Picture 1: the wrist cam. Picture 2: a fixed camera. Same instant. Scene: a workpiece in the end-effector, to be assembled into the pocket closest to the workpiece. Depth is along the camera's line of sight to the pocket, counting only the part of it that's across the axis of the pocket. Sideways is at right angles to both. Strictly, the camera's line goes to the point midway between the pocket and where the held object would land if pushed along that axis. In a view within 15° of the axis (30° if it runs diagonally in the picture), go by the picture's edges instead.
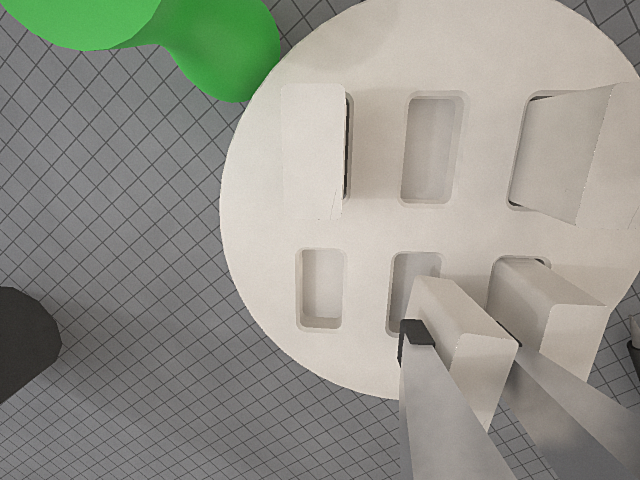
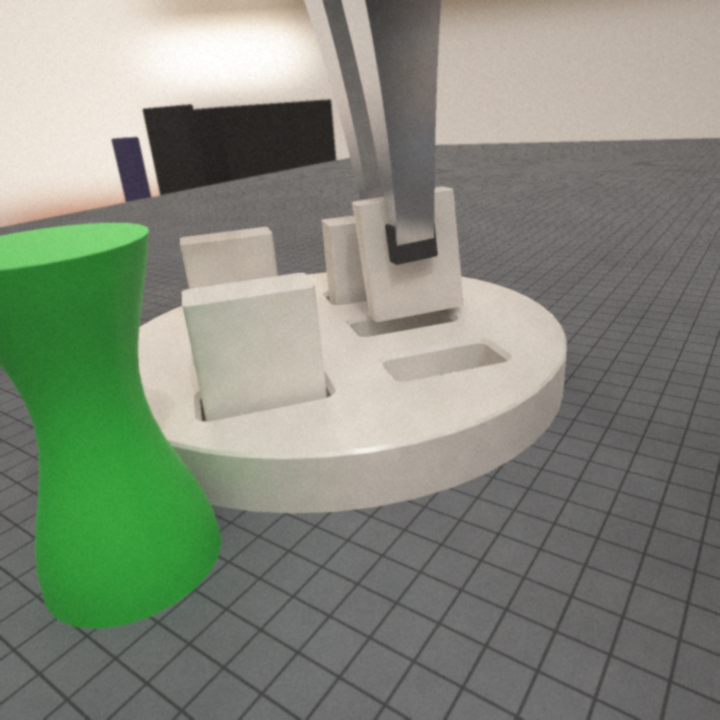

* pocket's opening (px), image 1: (414, 297)
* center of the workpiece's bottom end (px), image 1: (425, 316)
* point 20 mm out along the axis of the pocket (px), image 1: (424, 321)
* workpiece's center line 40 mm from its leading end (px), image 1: (462, 374)
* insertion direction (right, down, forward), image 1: [0.09, -0.31, 0.95]
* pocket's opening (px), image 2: (401, 319)
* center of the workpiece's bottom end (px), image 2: (415, 308)
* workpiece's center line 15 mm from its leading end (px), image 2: (411, 274)
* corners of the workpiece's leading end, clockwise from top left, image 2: (368, 311), (452, 295), (465, 305), (374, 322)
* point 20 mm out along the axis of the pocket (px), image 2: (399, 273)
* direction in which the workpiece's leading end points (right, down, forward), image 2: [0.15, 0.92, 0.36]
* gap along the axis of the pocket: 0.2 cm
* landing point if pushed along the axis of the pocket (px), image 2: (415, 312)
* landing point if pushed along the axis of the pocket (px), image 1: (424, 313)
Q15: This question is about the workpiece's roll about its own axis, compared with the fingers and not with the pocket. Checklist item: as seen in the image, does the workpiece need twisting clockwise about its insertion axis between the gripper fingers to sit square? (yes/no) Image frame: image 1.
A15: No
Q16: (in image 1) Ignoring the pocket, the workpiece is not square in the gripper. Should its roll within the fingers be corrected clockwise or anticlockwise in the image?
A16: Anticlockwise
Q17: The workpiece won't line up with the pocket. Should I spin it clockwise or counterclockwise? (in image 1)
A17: Spin it 8° counterclockwise.
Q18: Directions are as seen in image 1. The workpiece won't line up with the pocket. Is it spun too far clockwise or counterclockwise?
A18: It's spun 8° too far clockwise.
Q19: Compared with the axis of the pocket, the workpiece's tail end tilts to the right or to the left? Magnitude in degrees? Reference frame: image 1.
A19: right, 5°
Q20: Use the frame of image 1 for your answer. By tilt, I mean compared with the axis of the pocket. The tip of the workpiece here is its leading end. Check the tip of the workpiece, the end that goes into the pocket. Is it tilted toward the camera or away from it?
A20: Away from it
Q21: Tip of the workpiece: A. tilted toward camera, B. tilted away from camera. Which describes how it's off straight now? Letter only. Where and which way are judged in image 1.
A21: B
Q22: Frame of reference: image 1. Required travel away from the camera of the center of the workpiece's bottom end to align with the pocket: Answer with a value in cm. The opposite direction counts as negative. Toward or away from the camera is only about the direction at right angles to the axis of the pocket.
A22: -1.0
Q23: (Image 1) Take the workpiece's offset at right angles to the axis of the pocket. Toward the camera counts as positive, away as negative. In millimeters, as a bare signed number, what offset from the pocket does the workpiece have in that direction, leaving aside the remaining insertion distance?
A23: -10
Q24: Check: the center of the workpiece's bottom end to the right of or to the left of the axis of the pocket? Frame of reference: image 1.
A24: right
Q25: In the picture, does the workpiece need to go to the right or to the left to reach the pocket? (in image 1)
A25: It needs to go to the left.
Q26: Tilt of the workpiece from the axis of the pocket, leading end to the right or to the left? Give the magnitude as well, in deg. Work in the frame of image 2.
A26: right, 5°
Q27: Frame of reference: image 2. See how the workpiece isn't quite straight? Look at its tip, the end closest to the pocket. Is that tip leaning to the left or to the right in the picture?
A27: Right
